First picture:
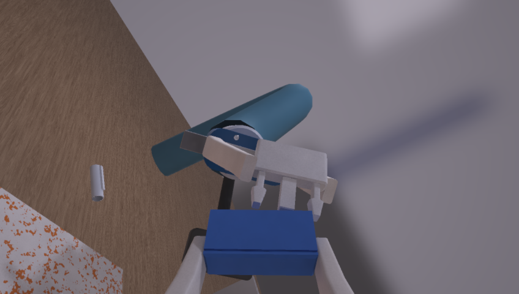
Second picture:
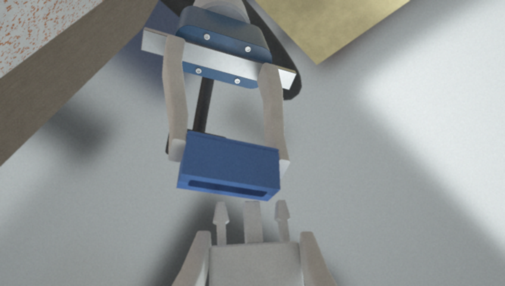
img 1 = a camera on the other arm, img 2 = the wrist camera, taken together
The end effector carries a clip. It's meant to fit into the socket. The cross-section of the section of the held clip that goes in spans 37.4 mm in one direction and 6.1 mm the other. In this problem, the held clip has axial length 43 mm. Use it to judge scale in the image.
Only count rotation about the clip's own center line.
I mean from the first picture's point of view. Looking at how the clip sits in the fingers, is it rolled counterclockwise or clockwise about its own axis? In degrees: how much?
10.7° counterclockwise

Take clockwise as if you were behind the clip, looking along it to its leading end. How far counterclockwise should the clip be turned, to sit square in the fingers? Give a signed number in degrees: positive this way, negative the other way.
10.7

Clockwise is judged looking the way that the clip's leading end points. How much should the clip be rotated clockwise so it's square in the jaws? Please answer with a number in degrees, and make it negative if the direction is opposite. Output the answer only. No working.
-10.7
